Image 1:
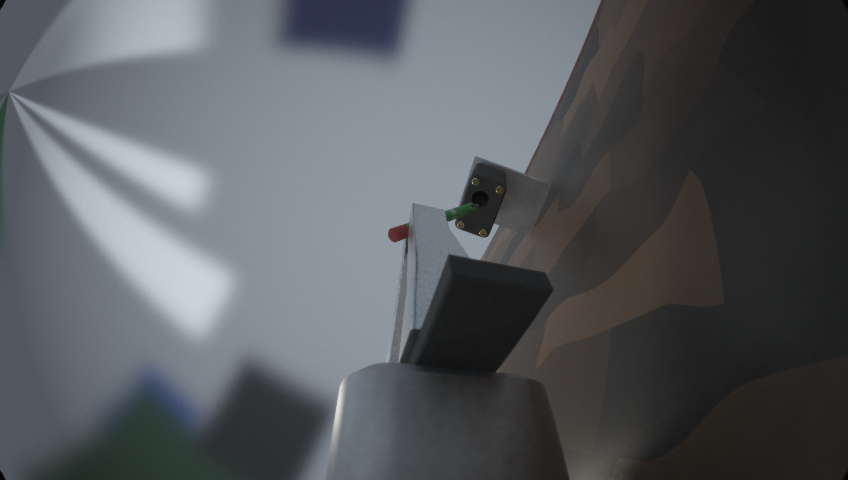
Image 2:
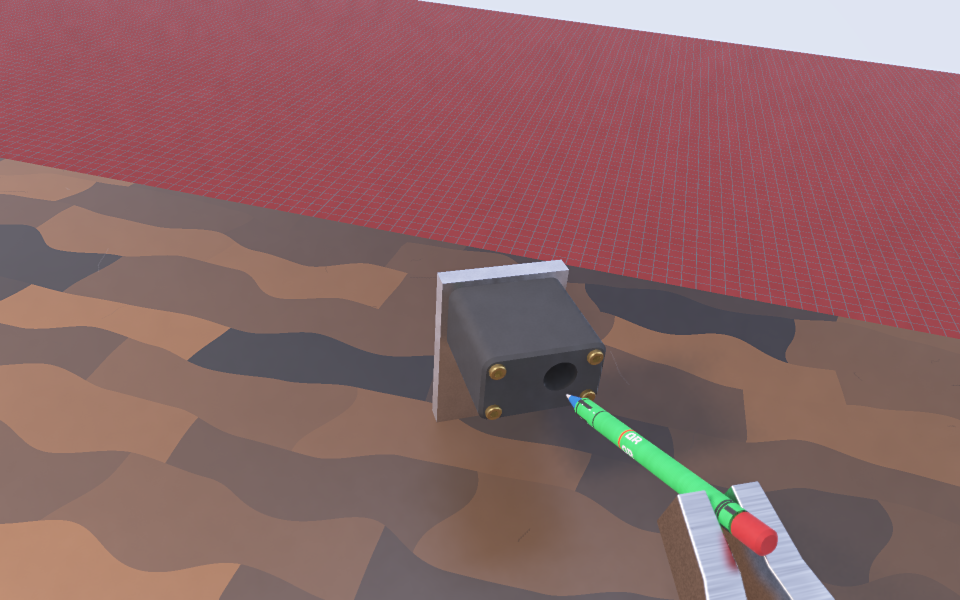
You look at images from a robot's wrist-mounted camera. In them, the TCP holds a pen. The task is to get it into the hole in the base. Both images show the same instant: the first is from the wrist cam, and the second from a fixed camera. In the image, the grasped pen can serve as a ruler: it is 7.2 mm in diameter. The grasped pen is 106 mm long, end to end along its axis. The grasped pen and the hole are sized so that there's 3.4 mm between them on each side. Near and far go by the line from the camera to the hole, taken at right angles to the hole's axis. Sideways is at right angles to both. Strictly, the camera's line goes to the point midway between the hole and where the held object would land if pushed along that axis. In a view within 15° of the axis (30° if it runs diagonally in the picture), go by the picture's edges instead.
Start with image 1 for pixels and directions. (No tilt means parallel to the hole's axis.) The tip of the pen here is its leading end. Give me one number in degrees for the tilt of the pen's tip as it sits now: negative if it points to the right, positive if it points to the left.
-20°
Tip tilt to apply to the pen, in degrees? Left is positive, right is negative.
+20°
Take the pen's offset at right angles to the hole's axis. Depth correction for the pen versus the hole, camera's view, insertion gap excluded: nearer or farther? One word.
nearer
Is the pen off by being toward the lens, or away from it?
Away from the lens, 1.6 mm.
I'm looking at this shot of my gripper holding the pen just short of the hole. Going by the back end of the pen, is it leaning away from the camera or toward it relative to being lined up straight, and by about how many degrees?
Toward the camera, 6°
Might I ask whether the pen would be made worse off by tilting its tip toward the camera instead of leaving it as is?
No
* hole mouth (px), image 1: [480, 199]
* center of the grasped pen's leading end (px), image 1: [478, 205]
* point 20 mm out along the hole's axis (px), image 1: [478, 207]
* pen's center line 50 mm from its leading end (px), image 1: [448, 215]
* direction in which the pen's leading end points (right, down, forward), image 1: [0.54, -0.23, 0.81]
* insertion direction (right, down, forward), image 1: [0.25, -0.43, 0.87]
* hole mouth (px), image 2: [560, 376]
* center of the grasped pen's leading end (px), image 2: [567, 395]
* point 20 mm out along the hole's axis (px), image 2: [581, 411]
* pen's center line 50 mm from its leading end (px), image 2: [641, 450]
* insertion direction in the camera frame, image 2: [-0.31, -0.56, 0.77]
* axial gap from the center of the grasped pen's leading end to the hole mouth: 10.5 mm
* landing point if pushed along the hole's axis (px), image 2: [556, 377]
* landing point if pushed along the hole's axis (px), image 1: [479, 201]
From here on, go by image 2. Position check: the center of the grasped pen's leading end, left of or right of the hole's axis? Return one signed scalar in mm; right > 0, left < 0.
-1.4
